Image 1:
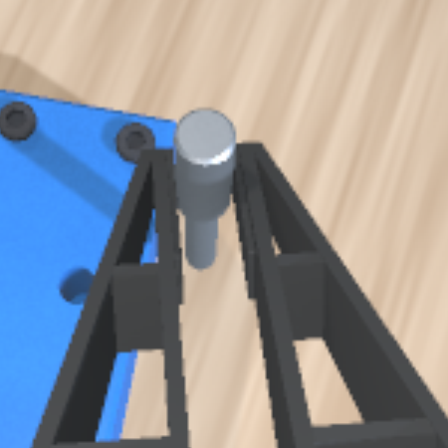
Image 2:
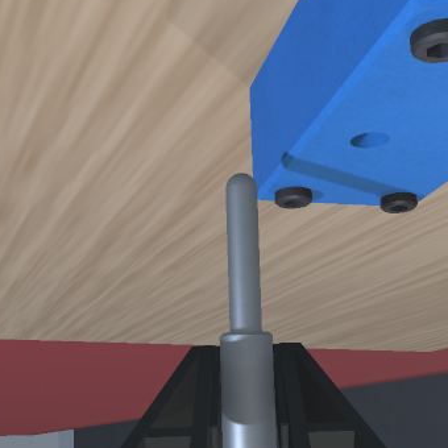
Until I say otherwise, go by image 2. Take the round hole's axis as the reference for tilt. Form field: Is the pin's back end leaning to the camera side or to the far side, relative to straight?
The back end leans 6° to the far side.
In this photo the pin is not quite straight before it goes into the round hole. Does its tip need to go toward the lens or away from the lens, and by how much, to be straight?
Away from the lens, 6°
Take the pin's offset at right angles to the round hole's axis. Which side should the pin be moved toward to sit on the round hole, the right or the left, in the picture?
right
